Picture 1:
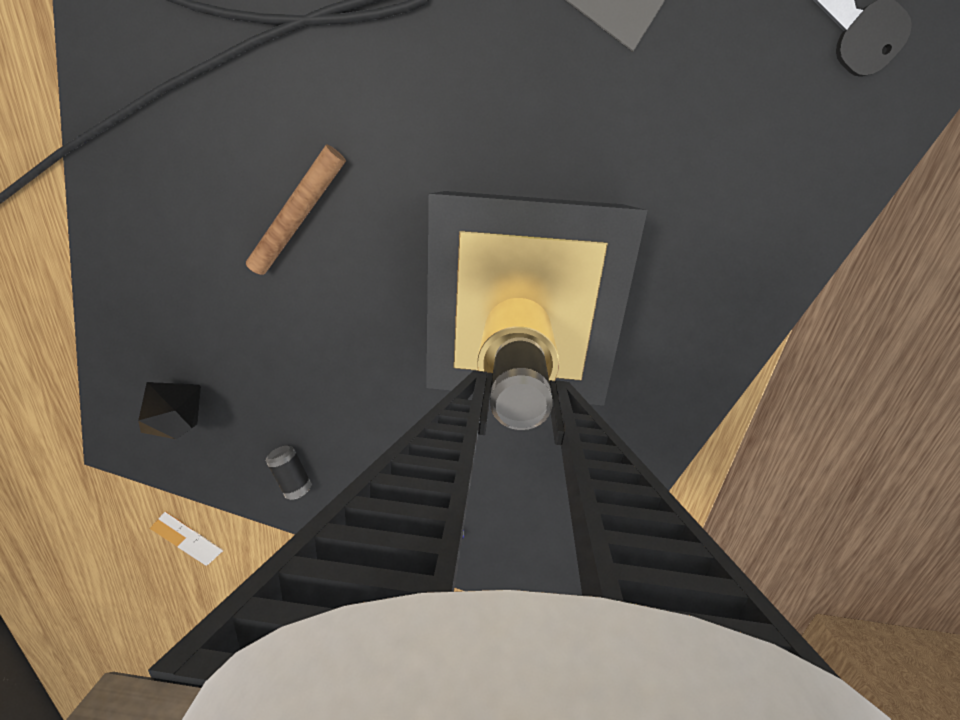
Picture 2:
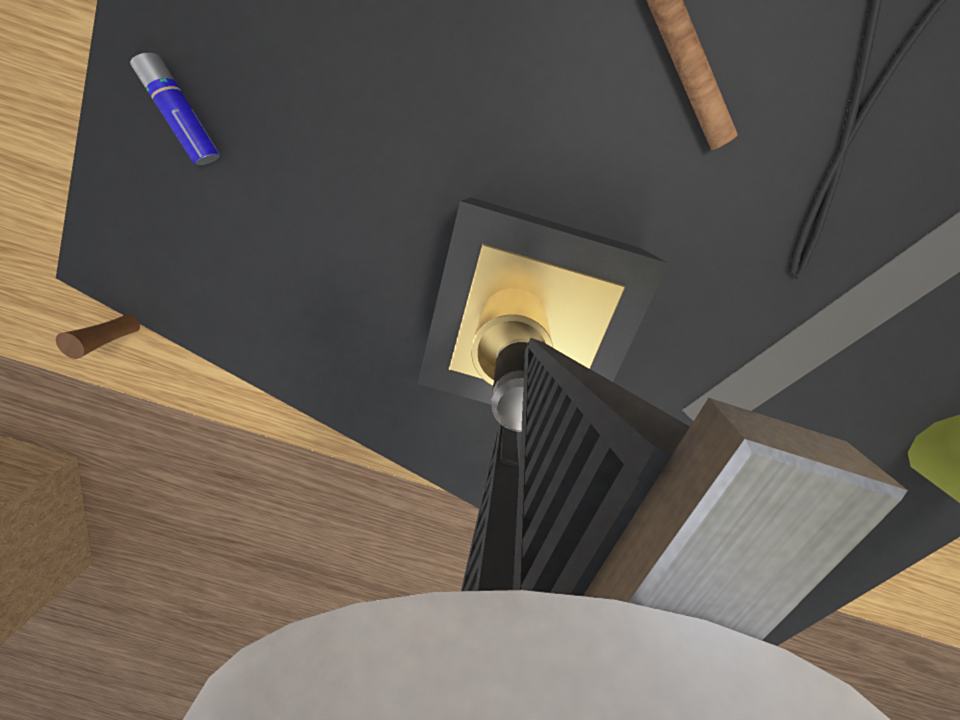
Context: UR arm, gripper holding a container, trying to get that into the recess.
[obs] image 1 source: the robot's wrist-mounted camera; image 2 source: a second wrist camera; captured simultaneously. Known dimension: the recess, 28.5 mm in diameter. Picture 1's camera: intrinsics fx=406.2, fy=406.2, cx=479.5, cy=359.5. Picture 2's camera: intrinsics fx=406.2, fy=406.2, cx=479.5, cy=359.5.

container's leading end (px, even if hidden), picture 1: [519, 358]
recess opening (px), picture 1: [517, 365]
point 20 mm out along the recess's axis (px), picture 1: [517, 388]
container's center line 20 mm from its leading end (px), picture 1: [520, 381]
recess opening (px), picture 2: [512, 354]
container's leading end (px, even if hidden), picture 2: [521, 359]
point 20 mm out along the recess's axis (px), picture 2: [511, 375]
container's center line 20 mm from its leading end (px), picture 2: [521, 382]
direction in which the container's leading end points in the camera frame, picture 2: [0.08, -0.41, 0.91]
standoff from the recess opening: 2.2 mm
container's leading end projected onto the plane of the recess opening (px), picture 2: [521, 357]
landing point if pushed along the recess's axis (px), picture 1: [519, 356]

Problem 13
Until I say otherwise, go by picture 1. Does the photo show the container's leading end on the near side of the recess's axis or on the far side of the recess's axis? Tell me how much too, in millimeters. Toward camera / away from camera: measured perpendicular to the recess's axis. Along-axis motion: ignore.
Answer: 3.8 mm to the near side
